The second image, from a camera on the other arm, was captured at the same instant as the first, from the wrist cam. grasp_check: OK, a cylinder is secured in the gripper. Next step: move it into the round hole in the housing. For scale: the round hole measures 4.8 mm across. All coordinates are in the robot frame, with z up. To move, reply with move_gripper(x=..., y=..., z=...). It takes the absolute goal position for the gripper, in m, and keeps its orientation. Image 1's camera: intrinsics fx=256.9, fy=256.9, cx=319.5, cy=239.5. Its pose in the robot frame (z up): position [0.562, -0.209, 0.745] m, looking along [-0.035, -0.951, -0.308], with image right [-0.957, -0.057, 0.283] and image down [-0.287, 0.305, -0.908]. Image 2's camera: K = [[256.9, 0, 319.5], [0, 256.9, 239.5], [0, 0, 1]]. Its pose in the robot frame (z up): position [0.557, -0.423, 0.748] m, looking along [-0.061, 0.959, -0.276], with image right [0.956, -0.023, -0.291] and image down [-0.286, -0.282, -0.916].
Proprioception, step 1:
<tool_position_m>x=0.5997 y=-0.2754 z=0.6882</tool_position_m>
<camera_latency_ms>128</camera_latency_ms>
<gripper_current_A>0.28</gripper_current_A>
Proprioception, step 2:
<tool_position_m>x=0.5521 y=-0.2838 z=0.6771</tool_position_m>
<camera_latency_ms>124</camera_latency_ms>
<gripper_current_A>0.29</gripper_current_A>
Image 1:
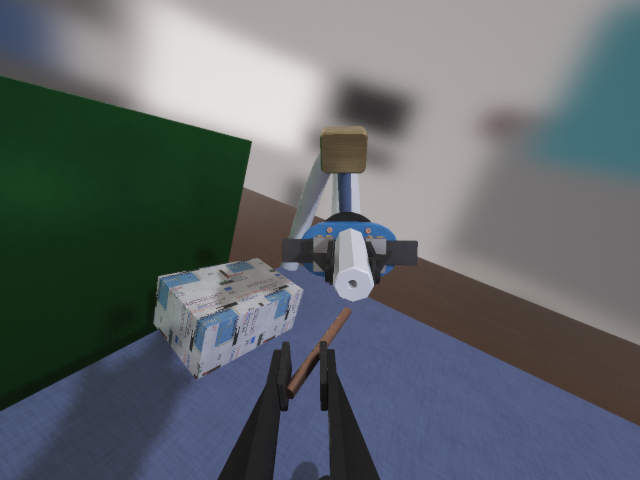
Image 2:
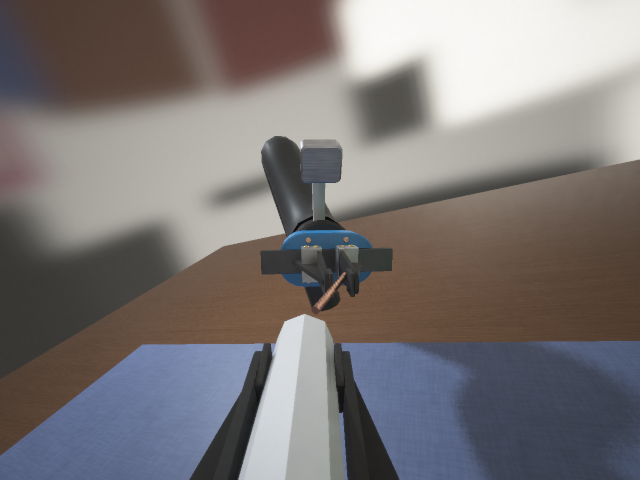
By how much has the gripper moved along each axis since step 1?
x=-0.0476 y=-0.0084 z=-0.0111

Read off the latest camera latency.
124 ms

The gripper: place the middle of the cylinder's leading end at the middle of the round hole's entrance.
move_gripper(x=0.5492, y=-0.3062, z=0.6800)
